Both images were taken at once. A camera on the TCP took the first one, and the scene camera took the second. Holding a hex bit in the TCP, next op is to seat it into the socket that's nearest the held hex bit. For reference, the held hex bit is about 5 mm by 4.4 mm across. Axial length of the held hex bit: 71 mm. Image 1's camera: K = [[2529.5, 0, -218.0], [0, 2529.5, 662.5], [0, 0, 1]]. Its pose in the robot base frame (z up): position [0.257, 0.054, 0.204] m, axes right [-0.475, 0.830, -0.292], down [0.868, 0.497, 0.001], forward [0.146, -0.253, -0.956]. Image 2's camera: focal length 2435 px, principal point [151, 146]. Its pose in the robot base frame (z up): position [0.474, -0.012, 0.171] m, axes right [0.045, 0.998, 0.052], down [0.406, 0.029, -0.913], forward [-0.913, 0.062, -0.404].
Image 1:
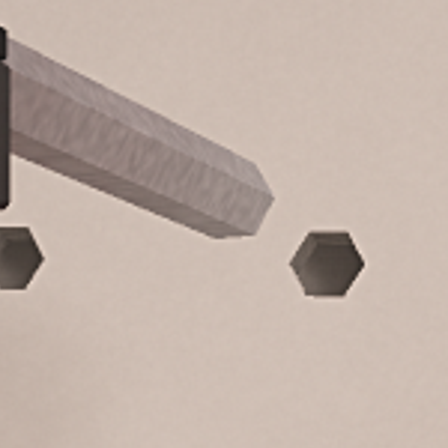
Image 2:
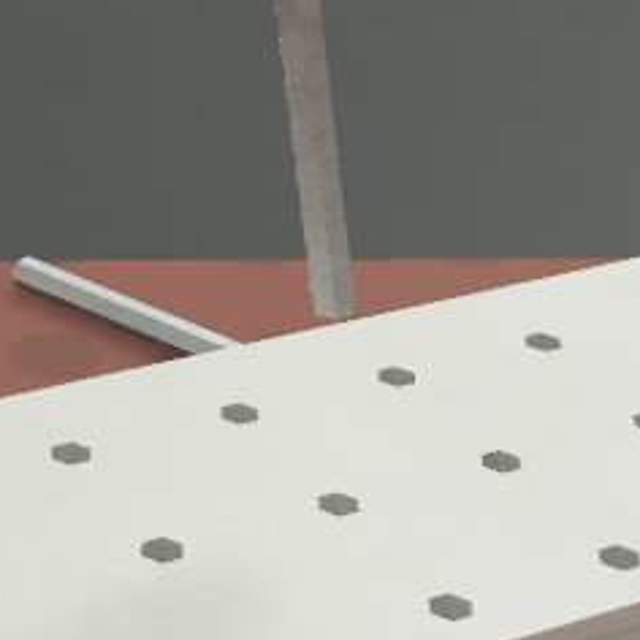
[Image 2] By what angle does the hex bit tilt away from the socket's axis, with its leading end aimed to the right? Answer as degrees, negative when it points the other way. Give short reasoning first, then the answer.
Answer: Leading end at [334, 307]
30 mm back along its center line: [304, 66]
If it were straight, that would be at [358, 49]
The difference has a component of 50.9 px to the left
At about 9.79 px/mm, that's 50.9 / 9.79 = 5.2 mm
Its top leans asin(5.2 / 30) = 10° that way, so its leading end points to the right
Answer: +10
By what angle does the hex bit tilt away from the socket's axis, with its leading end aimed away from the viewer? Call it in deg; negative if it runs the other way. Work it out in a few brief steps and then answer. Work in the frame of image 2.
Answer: If it were straight, the hex bit would be seen about 63° from end-on
It's seen about 55° from end-on
Its top leans 63 - 55 = 8° toward the viewer, so its leading end points away from the viewer
Answer: +8
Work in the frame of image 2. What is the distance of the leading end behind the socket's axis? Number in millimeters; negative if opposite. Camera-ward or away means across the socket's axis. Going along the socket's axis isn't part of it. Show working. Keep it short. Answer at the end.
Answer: Leading end at [334, 307], socket at [338, 504]
Gap along the axis ≈ 25.7 mm
Pushed straight in, it lands at [315, 511]
Its miss has a component of 9.3 px toward the viewer
Scale that way ≈ 4.74 px/mm
Offset = 9.3 / 4.74 = 2.0 mm
Answer: -2.0
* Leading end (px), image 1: [236, 202]
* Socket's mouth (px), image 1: [326, 264]
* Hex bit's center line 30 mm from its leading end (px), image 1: [33, 107]
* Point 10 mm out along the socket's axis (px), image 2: [345, 427]
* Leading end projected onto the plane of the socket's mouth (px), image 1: [280, 265]
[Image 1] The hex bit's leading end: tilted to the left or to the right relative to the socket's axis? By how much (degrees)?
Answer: Right, 13°
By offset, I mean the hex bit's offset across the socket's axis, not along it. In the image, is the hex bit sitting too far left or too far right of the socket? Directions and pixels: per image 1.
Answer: Left
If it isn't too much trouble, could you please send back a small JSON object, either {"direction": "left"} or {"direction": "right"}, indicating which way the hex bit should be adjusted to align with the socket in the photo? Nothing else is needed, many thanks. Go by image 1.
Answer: {"direction": "right"}
